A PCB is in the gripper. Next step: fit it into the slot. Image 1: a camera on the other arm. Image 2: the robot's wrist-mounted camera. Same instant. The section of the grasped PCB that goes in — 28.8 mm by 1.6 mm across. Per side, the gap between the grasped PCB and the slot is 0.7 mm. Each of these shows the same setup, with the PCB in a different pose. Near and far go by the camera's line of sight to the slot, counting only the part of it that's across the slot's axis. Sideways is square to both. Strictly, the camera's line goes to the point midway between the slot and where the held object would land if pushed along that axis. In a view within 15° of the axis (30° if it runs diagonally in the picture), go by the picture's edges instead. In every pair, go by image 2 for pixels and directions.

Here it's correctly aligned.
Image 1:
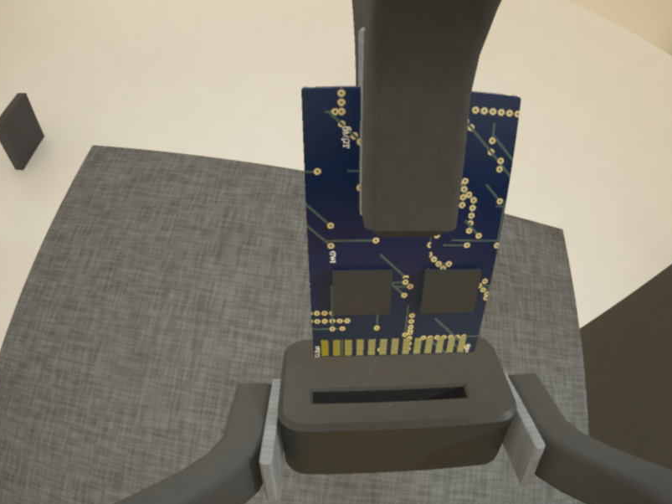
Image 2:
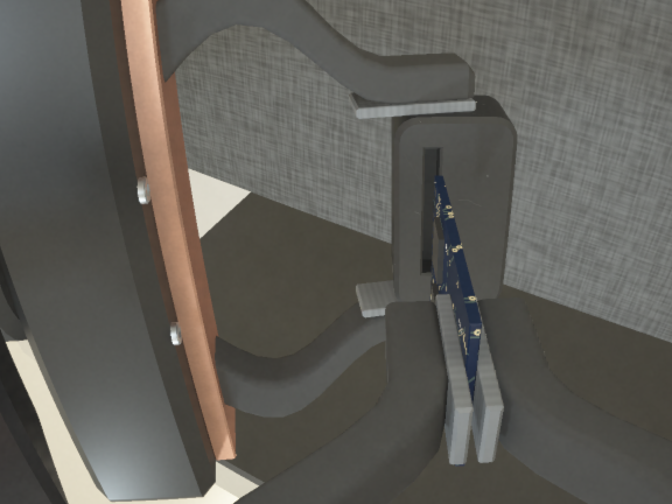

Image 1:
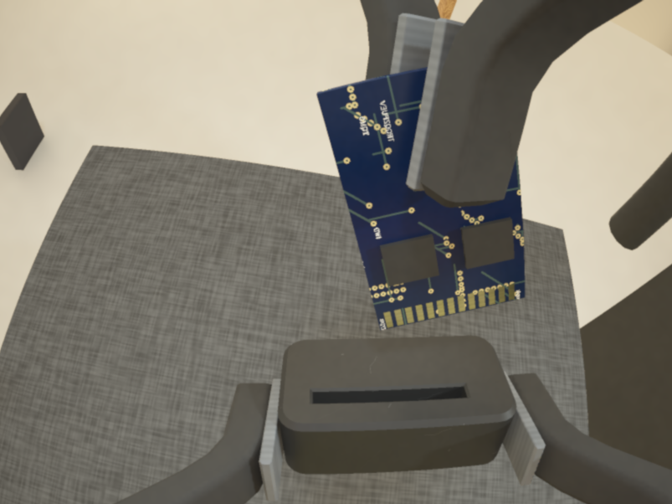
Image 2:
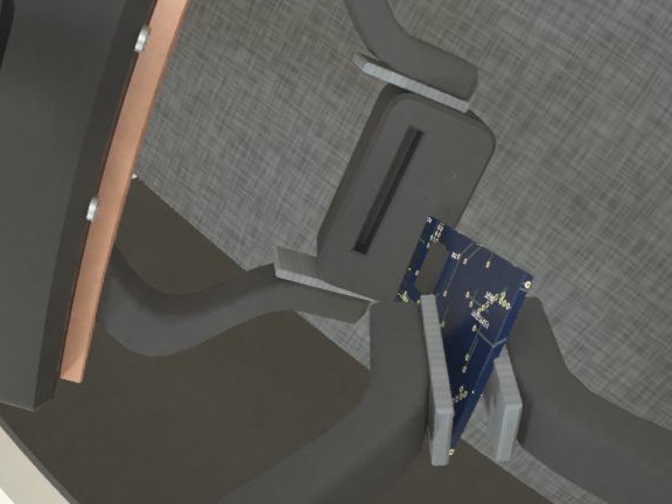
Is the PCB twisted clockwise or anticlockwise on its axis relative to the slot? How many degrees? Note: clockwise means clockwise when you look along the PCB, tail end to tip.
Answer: 0 degrees
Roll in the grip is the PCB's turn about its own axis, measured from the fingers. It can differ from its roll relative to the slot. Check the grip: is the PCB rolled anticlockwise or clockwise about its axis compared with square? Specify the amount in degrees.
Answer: 23 degrees clockwise
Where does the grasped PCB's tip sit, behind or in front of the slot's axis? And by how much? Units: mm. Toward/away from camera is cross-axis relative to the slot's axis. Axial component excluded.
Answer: 14.2 mm behind
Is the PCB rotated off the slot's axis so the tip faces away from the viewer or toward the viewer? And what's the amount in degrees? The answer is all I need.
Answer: 10 degrees away
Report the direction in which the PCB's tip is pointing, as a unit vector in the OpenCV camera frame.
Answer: [-0.22, -0.16, 0.96]

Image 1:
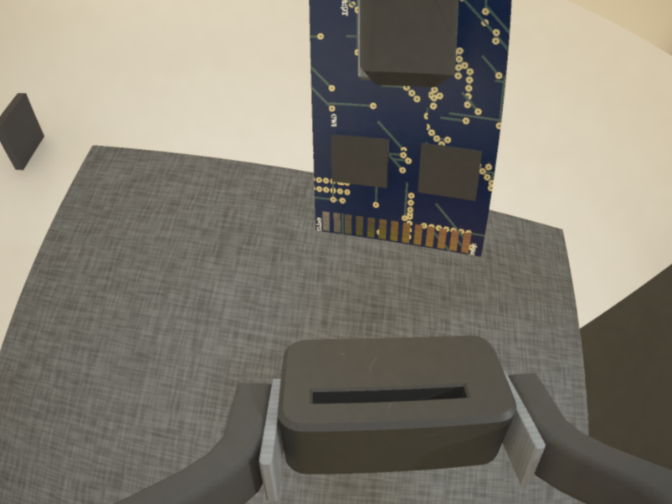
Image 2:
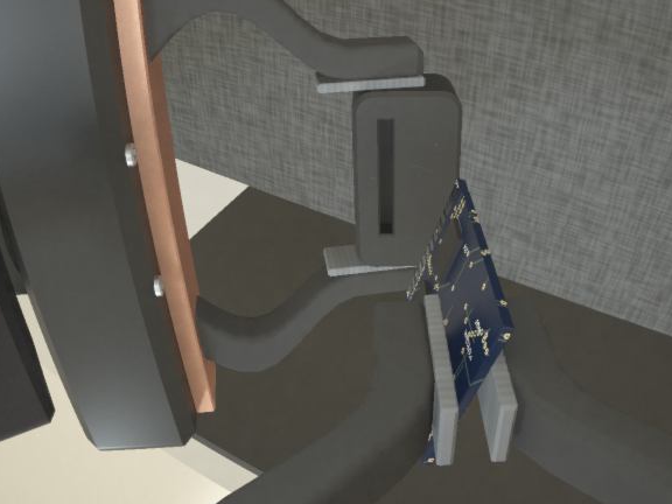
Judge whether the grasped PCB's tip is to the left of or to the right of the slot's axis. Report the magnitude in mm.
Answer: 8.4 mm right
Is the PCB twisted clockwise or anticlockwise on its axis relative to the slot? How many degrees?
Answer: 20 degrees clockwise
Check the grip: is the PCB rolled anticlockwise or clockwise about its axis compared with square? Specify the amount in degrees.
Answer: 20 degrees clockwise
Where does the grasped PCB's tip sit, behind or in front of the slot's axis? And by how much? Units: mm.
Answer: 1.2 mm behind
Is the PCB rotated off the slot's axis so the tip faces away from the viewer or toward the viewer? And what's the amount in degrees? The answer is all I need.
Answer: 0 degrees
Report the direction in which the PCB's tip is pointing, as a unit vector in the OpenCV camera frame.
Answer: [-0.03, -0.46, 0.89]

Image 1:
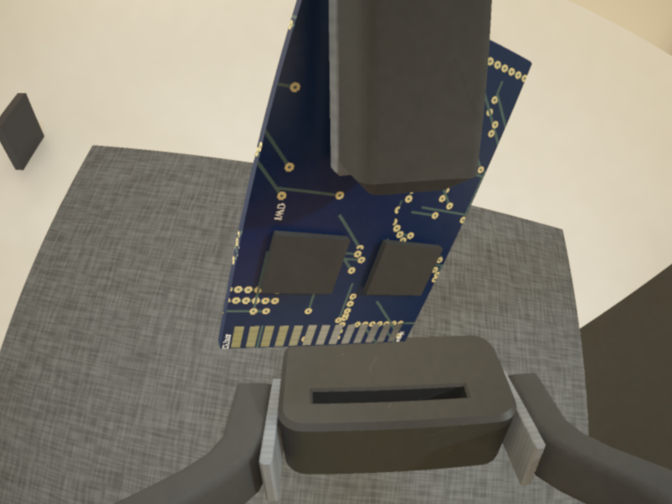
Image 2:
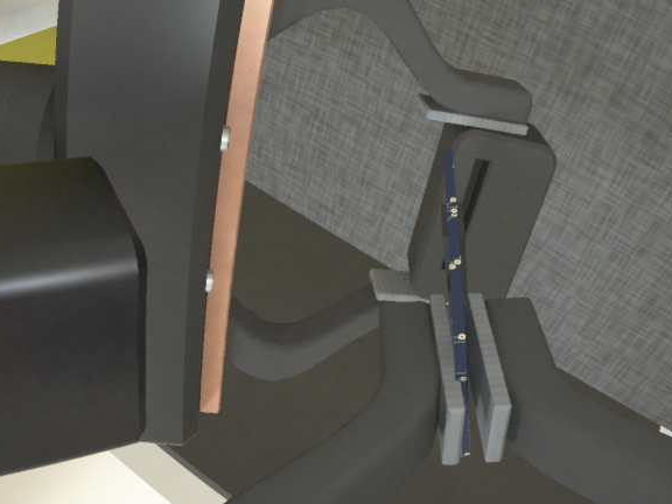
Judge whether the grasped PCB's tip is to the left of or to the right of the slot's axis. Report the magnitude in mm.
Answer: 1.9 mm left
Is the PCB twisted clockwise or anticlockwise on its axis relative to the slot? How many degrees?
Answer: 21 degrees anticlockwise
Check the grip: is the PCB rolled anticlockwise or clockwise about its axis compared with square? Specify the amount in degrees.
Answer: 8 degrees anticlockwise
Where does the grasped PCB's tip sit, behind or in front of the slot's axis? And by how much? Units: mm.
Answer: 16.2 mm in front
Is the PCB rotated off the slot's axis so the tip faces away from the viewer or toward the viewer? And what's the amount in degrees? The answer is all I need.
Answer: 15 degrees toward
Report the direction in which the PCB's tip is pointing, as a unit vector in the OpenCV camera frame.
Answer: [0.03, -0.70, 0.71]

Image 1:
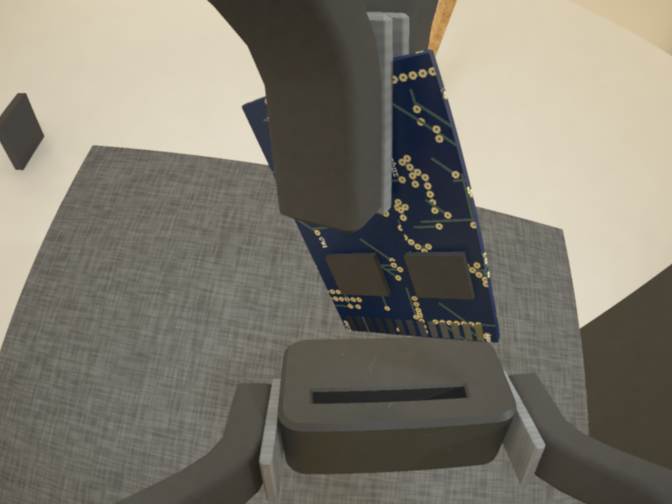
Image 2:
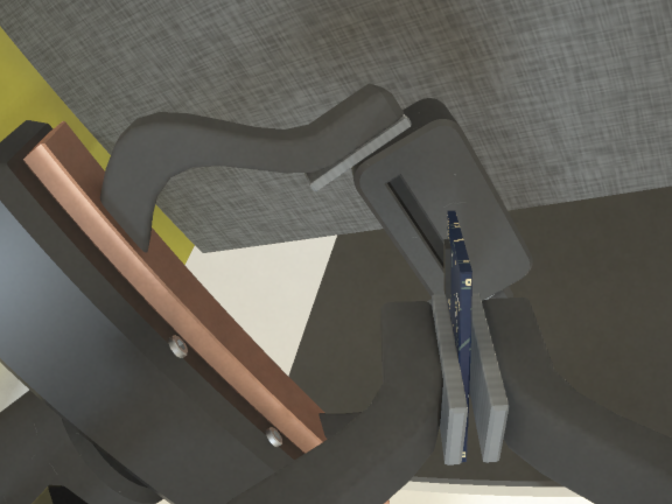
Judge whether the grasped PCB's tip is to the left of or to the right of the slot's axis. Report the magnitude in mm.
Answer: 1.0 mm right
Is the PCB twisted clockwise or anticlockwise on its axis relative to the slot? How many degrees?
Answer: 30 degrees clockwise
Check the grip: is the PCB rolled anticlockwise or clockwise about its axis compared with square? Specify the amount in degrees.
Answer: 0 degrees
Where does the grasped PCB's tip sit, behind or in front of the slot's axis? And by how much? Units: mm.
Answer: 3.6 mm behind
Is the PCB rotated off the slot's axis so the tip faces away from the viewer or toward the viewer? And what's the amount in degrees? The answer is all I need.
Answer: 20 degrees away
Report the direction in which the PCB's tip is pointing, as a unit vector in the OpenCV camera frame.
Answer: [0.06, -0.17, 0.98]
